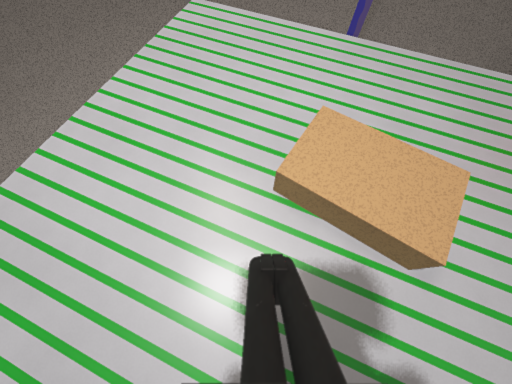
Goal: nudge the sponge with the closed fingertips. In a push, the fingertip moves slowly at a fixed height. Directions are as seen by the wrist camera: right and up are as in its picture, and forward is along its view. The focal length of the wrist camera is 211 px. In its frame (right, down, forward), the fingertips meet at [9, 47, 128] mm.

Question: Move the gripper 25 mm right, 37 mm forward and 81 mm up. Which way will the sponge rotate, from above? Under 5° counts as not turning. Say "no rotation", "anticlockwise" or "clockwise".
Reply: clockwise

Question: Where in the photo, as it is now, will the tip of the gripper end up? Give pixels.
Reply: [300, 148]

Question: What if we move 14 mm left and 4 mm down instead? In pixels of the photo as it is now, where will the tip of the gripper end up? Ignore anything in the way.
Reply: [248, 276]
